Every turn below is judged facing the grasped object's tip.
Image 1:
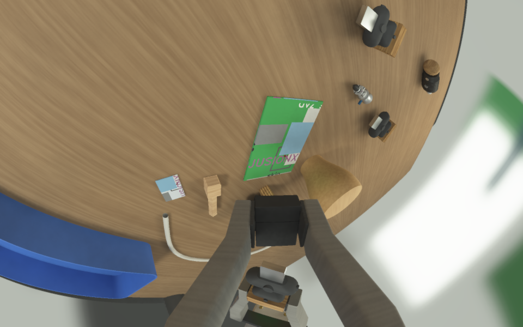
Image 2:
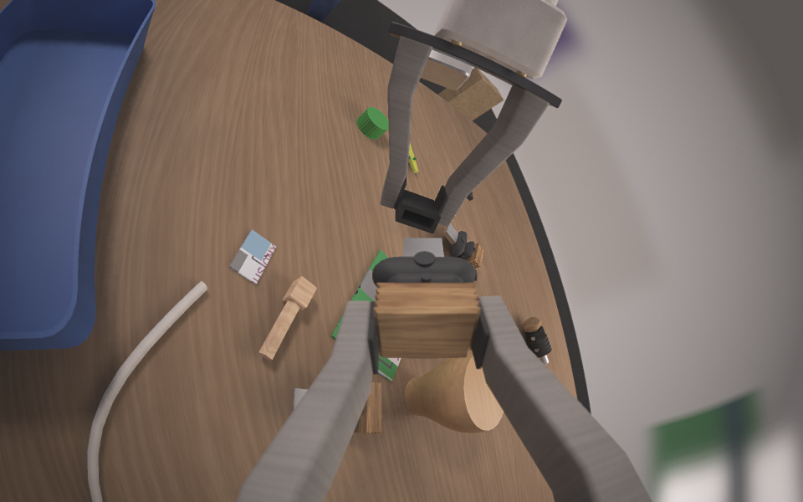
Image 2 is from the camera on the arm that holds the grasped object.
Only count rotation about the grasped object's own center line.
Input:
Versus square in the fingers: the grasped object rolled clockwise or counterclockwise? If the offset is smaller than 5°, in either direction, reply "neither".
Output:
neither
